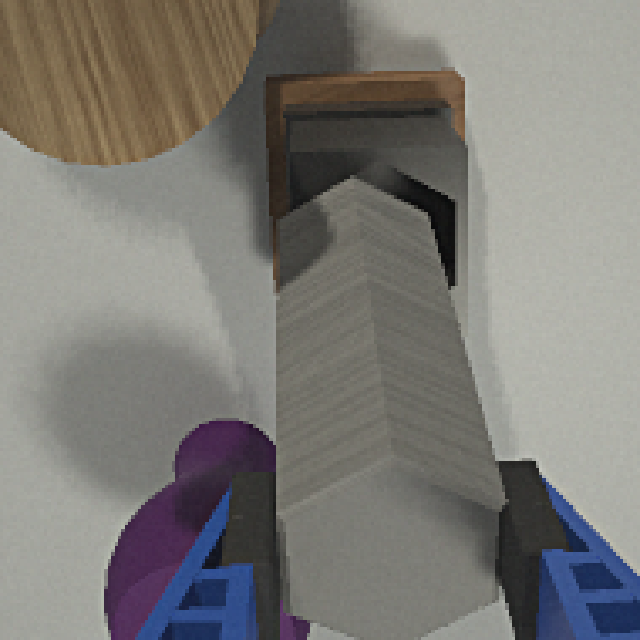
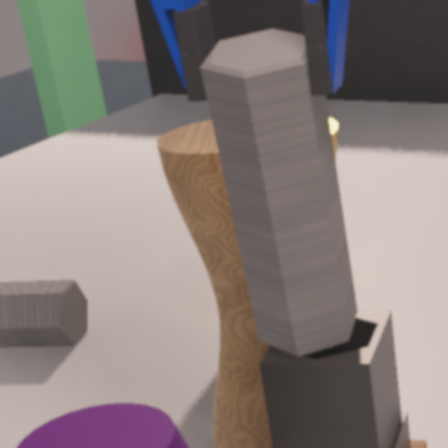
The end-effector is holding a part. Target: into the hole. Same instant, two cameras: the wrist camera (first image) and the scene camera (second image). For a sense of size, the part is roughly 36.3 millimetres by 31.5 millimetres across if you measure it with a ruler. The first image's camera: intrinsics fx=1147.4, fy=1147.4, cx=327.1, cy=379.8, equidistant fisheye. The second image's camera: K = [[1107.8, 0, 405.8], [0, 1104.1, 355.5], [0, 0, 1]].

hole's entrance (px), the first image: (380, 246)
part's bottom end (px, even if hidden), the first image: (353, 253)
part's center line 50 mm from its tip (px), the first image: (369, 374)
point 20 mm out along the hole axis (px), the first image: (386, 271)
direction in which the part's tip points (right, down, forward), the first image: [-0.03, -0.52, 0.85]
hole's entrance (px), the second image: (327, 335)
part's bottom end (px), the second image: (309, 328)
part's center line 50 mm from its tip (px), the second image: (286, 202)
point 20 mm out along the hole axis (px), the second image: (321, 282)
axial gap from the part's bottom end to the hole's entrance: 3.0 mm
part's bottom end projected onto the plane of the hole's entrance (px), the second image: (310, 336)
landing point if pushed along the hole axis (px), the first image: (353, 249)
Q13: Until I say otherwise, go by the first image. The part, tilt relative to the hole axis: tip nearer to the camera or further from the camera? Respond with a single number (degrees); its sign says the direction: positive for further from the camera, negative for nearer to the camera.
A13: -10
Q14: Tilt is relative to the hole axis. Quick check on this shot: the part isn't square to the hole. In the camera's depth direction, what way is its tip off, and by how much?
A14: Toward the camera, 10°
